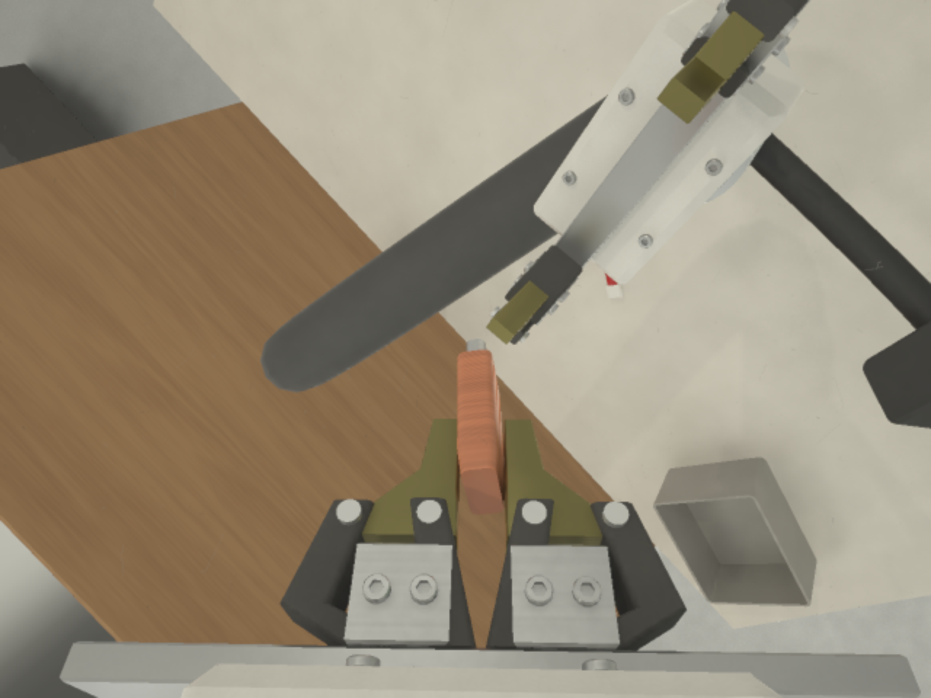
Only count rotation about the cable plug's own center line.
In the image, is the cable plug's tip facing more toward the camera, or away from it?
Away
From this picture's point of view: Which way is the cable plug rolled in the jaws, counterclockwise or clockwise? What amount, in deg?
8.1° counterclockwise
